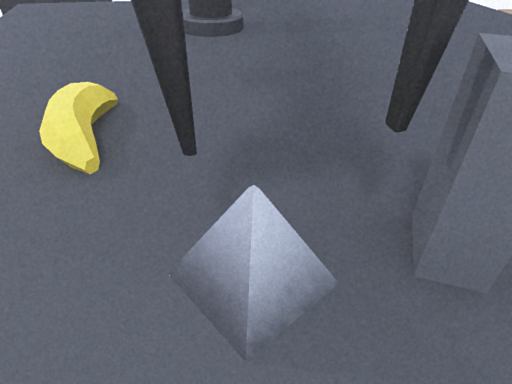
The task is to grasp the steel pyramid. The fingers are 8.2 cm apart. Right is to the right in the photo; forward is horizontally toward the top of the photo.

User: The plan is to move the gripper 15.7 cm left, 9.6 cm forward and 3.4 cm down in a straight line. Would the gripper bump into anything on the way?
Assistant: No.
